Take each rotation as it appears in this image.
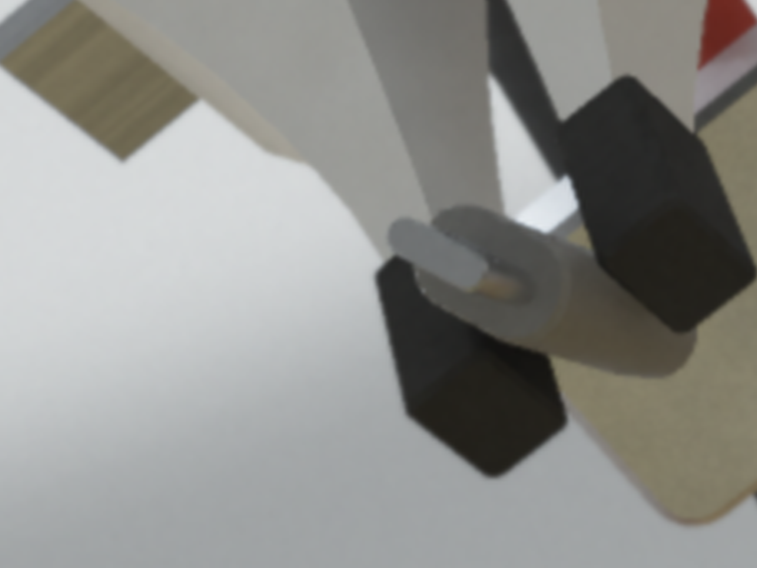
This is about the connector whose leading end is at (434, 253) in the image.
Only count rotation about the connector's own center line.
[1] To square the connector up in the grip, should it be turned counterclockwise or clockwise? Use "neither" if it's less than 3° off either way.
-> Clockwise
